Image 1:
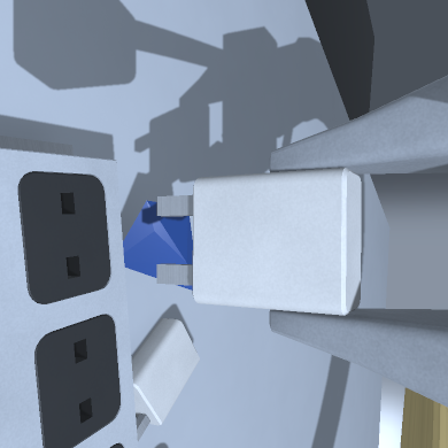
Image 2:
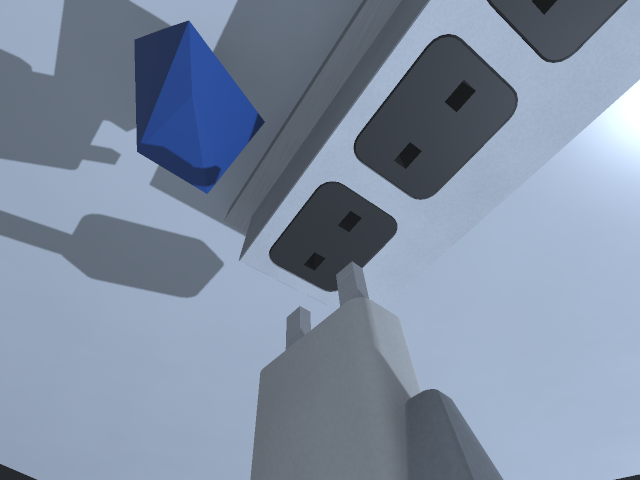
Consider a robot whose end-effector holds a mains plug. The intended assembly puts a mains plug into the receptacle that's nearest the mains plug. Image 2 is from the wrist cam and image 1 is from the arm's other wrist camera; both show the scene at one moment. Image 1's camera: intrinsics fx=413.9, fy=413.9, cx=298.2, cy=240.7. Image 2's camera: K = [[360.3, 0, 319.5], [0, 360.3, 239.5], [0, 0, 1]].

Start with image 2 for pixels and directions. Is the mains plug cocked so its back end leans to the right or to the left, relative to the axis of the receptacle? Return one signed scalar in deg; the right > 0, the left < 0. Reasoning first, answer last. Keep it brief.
Leading end at (322, 292)
30 mm back along its center line: (330, 389)
If it were straight, that would be at (323, 386)
The difference has a component of 6.2 px to the right
At about 4.53 px/mm, that's 6.2 / 4.53 = 1.4 mm
Its back end leans asin(1.4 / 30) = 3° that way, so its leading end points to the left
Final answer: 3
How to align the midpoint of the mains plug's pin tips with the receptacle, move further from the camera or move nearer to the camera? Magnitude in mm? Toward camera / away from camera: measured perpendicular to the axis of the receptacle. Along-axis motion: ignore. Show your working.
Image 2: leading end at (322, 292), receptacle at (331, 242)
Image 1: leading end at (160, 240), receptacle at (70, 235)
Let g be the gap along the axis, d the offset away from image 2's camera, and s the offset to the right in image 2
s ≈ -3.4 mm
In image 2 it looks 14.3 mm out along the axis: 0.58 g + 0.82 d + 0.02 s = 14.3
In image 1 it looks 25.9 mm out along the axis: 0.66 g - 0.51 d - 0.56 s = 25.9
Solving: g = 32.3 mm, d = -5.3 mm
Final answer: further, 5.3 mm
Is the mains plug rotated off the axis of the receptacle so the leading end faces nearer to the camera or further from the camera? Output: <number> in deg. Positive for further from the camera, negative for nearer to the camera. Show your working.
If it were straight, the mains plug would be seen about 43° from end-on
It's seen about 45° from end-on
Its back end leans 45 - 43 = 2° further from the camera, so its leading end points nearer to the camera
Final answer: -2
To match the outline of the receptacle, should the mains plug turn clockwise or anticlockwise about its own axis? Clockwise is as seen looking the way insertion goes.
anticlockwise
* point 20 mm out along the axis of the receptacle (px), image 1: (116, 235)
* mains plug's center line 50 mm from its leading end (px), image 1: (298, 241)
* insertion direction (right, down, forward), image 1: [-0.94, 0.00, 0.34]
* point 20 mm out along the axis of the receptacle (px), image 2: (333, 277)
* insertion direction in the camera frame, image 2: [0.00, -0.57, 0.82]
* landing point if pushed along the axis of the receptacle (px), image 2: (321, 231)
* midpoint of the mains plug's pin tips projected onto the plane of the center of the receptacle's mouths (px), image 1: (85, 239)
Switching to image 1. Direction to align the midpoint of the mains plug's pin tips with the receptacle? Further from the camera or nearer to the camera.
nearer
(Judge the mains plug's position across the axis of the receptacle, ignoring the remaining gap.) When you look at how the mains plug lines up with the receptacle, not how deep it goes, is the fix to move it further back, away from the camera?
No
